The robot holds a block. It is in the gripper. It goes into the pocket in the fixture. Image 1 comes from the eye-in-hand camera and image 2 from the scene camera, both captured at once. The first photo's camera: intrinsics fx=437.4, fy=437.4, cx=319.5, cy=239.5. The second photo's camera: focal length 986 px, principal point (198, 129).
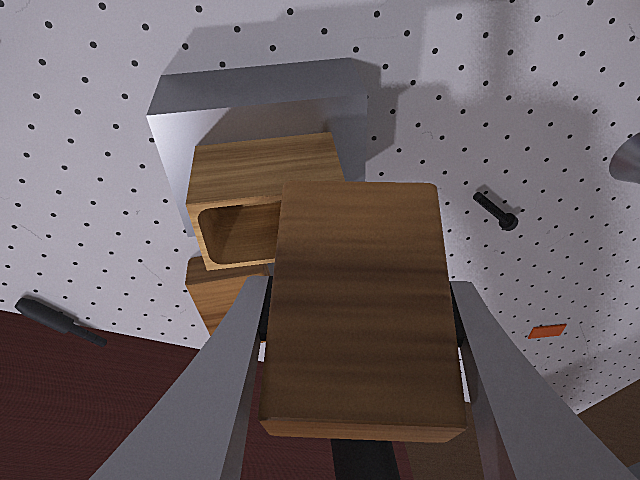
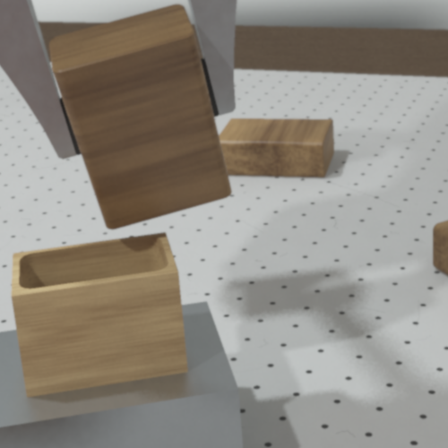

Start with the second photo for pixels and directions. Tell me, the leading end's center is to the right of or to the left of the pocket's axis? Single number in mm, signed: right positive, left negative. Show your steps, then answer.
Leading end at (165, 194), pocket at (92, 261)
Gap along the axis ≈ 14.2 mm
Pushed straight in, it lands at (168, 228)
Its miss has a component of 79.0 px right
Scale that way ≈ 2.64 px/mm
Offset = 79.0 / 2.64 = 29.9 mm
Answer: 29.9
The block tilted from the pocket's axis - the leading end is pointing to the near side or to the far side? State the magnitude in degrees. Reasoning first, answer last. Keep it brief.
If it were straight, the block would be seen about 68° from end-on
It's seen about 52° from end-on
Its rear end leans 68 - 52 = 16° to the near side, so its leading end points to the far side
Answer: 16 degrees to the far side
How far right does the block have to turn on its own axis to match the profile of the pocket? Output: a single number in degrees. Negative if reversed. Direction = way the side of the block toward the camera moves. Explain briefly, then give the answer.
Across its leading end, its midline runs from (105, 211) to (225, 177)
Matched to the pocket, that would run from (105, 212) to (225, 177)
So it's rolled about 1° left
Answer: 1
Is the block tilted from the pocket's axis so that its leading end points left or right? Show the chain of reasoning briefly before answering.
Leading end at (165, 194)
50 mm back along its center line: (134, 88)
If it were straight, that would be at (153, 70)
The difference has a component of 21.7 px left
At about 2.75 px/mm, that's 21.7 / 2.75 = 7.9 mm
Its rear end leans asin(7.9 / 50) = 9° that way, so its leading end points right
Answer: Right
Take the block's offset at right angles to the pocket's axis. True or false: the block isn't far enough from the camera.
False
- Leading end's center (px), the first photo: (357, 204)
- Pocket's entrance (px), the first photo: (272, 231)
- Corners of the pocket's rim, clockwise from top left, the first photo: (194, 209), (339, 193), (341, 250), (211, 266)
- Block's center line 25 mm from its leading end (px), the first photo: (358, 269)
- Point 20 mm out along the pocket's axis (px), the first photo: (275, 268)
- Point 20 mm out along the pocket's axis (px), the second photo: (86, 211)
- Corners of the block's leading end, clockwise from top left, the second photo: (101, 193), (219, 160), (232, 196), (108, 231)
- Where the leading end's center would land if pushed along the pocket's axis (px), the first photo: (350, 180)
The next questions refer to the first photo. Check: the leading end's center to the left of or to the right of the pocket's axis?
Right
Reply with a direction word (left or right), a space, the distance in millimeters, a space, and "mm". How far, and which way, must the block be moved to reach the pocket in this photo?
left 32.3 mm
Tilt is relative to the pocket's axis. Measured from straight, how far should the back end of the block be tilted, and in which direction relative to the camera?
14°, toward the camera
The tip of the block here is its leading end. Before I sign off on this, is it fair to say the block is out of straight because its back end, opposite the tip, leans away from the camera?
Yes
